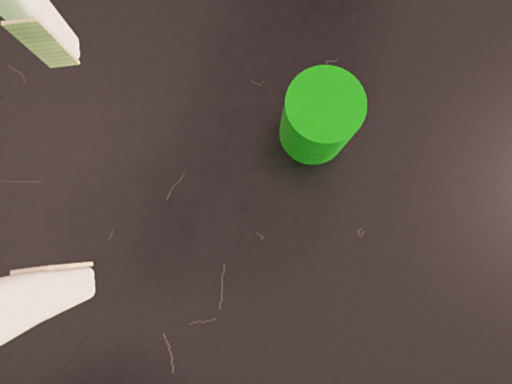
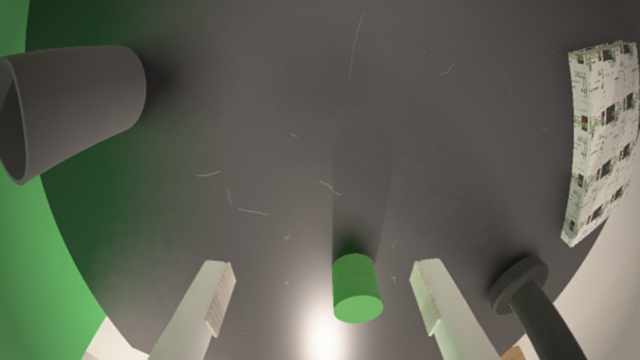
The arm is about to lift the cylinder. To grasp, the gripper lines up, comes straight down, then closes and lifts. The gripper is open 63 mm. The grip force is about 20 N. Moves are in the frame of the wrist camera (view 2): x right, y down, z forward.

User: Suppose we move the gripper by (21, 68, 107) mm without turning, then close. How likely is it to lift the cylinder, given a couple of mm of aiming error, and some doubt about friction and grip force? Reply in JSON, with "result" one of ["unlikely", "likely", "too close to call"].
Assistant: {"result": "too close to call"}

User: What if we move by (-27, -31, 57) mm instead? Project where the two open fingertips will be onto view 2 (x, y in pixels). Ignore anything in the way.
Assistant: (221, 183) and (330, 182)

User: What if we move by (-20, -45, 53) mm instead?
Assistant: (230, 156) and (343, 154)

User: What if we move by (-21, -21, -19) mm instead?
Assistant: (147, 218) and (367, 223)

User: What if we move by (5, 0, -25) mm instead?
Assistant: (219, 304) and (457, 298)
